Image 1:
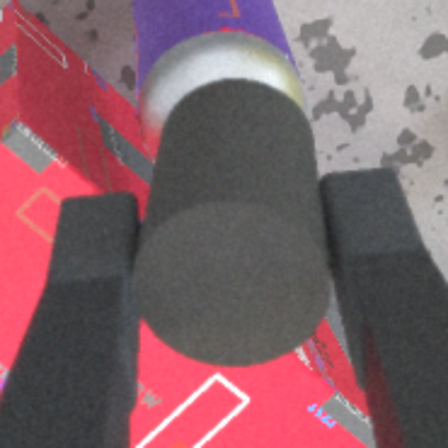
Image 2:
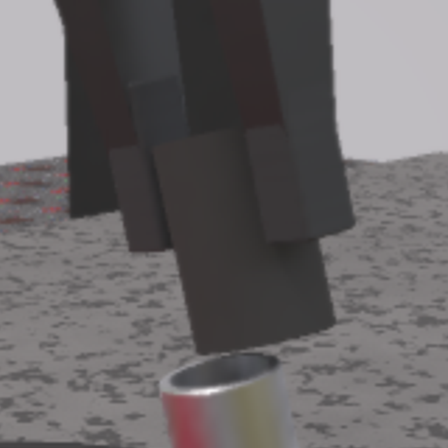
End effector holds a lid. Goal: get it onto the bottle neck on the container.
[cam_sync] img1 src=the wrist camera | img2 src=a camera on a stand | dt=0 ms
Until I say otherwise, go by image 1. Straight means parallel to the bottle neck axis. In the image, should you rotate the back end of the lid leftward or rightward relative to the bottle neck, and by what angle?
Rightward, 7°
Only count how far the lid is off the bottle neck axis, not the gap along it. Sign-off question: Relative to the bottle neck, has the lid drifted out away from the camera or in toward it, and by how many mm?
In toward the camera, 9.9 mm
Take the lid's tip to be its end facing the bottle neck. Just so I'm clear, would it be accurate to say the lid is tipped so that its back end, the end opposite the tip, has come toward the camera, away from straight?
Yes
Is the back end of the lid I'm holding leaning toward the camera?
Yes.
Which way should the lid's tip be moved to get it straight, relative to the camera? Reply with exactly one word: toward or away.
toward
